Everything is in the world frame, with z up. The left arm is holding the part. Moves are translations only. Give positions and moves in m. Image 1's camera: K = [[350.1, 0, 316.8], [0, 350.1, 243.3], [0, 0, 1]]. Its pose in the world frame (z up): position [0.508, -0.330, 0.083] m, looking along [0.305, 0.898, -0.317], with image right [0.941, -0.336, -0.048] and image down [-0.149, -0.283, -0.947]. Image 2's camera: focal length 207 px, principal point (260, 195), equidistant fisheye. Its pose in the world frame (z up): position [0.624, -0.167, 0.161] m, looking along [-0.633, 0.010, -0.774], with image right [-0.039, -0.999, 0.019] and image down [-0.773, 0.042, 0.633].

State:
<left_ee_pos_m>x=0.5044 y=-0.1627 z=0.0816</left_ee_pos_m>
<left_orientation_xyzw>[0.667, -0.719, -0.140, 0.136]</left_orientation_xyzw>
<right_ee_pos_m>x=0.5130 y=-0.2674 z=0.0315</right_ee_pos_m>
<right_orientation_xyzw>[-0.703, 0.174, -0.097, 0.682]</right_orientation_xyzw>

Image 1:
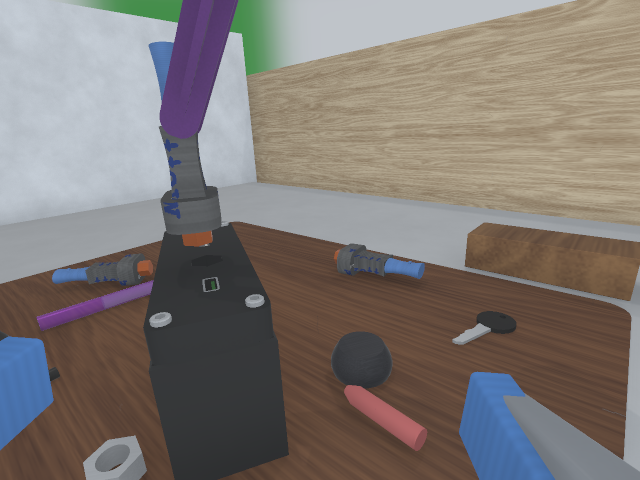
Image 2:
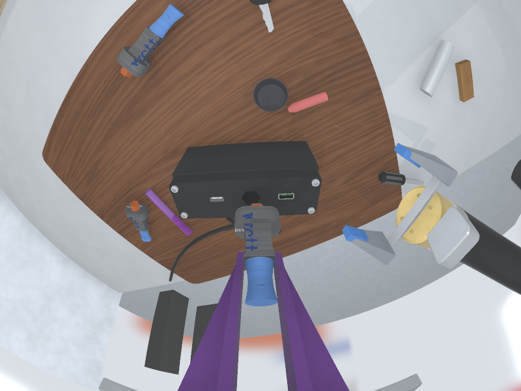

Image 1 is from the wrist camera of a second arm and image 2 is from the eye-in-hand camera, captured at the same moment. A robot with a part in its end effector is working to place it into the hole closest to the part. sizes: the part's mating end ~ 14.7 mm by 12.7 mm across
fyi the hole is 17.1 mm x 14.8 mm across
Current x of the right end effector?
0.5130 m

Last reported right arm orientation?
[-0.703, 0.174, -0.097, 0.682]
